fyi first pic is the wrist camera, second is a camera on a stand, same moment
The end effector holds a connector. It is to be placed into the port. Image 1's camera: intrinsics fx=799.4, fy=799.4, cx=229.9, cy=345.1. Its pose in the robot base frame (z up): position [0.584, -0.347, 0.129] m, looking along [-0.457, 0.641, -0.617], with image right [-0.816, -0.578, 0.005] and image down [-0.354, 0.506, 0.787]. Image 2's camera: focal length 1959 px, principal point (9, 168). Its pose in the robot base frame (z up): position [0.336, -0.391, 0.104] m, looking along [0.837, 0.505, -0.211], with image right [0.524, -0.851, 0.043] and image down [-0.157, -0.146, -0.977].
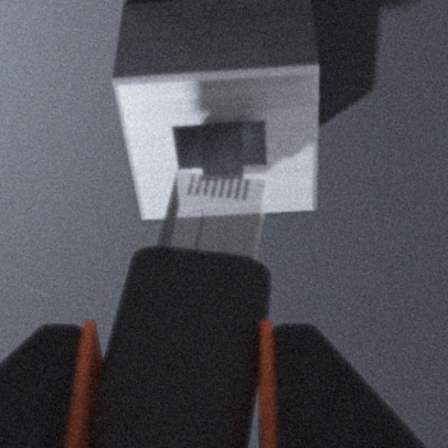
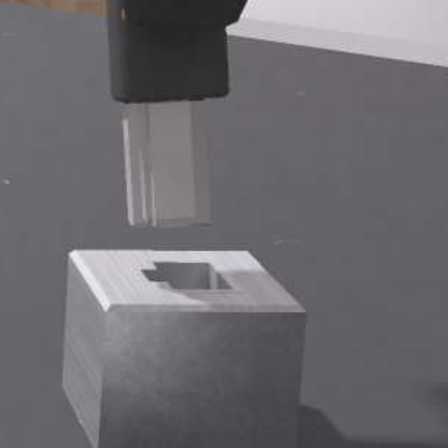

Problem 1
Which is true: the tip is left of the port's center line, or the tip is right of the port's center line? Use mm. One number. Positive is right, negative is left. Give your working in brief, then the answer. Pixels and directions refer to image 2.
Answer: Tip at (176, 222), port at (191, 275)
Gap along the axis ≈ 6.7 mm
Pushed straight in, it lands at (172, 275)
Its miss has a component of 18.8 px left
Scale that way ≈ 8.22 px/mm
Offset = 18.8 / 8.22 = 2.3 mm
So: -2.3
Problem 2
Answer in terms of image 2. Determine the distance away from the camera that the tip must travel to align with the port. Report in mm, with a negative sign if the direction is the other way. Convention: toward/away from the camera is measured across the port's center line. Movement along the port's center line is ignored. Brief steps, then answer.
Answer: Image 2: tip at (176, 222), port at (191, 275)
Image 1: tip at (221, 192), port at (220, 145)
Let g be the gap along the axis, d the offset away from image 2's camera, and s the offset to the right in image 2
s ≈ -2.3 mm
In image 2 it looks 6.3 mm out along the axis: 0.97 g + 0.26 d = 6.3
In image 1 it looks 0.2 mm across the axis (right is positive): -0.99 d + 0.15 s = 0.2
Solving: g = 6.6 mm, d = -0.6 mm
So: 0.6
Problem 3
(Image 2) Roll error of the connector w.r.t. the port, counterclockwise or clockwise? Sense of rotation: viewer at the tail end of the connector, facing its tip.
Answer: Clockwise
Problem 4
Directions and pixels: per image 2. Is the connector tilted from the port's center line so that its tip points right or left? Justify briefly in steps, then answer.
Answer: Tip at (176, 222)
20 mm back along its center line: (167, 57)
If it were straight, that would be at (186, 59)
The difference has a component of 19.5 px left
At about 8.37 px/mm, that's 19.5 / 8.37 = 2.3 mm
Its tail end leans asin(2.3 / 20) = 7° that way, so its tip points right
So: Right
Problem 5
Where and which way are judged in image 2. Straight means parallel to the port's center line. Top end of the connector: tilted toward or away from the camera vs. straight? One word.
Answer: away
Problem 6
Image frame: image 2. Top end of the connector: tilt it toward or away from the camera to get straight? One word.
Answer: toward
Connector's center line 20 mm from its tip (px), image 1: (195, 315)
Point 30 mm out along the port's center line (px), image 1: (219, 316)
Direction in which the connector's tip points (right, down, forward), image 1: [0.15, -0.83, 0.53]
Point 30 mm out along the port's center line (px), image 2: (207, 31)
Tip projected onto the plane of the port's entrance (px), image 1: (221, 159)
